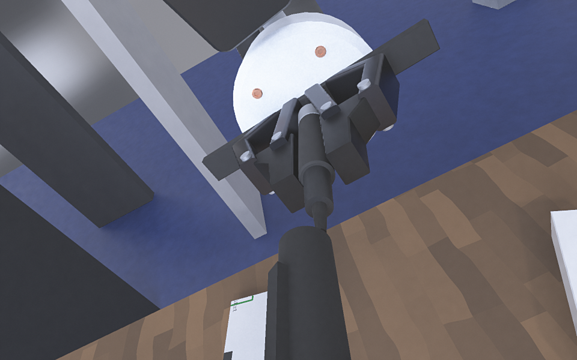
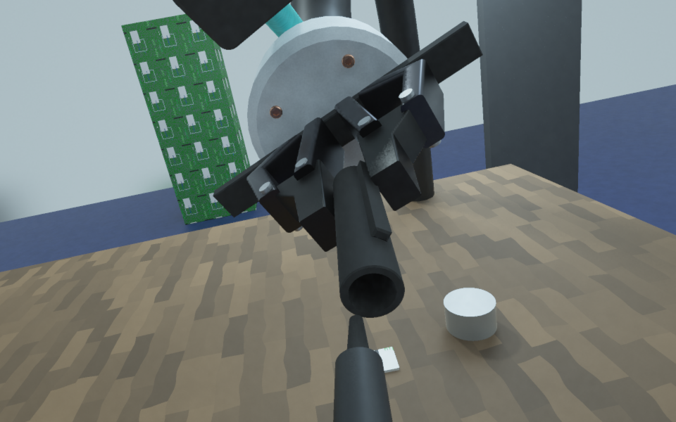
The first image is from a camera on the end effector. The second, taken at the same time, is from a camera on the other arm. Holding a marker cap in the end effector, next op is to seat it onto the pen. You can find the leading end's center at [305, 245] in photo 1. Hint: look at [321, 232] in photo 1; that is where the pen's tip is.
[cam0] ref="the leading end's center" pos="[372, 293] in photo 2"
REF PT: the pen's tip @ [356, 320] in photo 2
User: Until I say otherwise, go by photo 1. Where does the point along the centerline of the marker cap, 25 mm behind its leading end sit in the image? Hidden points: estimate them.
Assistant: [312, 339]
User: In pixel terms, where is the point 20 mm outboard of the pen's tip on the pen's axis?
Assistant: [326, 296]
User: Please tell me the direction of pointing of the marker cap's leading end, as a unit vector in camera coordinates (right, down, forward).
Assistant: [0.00, -0.53, 0.85]
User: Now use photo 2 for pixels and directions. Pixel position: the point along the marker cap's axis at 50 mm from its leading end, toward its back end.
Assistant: [354, 190]
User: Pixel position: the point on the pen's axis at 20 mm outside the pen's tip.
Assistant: [352, 259]
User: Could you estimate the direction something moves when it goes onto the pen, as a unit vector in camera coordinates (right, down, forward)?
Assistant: [0.00, 0.46, -0.89]
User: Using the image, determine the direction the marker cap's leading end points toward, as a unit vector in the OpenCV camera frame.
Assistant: [0.03, 0.44, -0.90]
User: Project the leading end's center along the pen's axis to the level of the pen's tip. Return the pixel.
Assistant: [374, 310]
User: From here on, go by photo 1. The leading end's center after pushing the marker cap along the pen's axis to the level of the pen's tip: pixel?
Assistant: [304, 232]
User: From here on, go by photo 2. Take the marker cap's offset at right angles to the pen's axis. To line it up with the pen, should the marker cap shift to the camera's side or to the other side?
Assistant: the other side
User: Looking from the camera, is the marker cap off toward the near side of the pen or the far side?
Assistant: Near side
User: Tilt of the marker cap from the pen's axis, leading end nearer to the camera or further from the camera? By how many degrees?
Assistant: nearer, 1°
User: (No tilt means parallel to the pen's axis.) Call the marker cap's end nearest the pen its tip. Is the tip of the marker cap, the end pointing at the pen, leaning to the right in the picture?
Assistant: Yes
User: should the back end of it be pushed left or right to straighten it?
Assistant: right
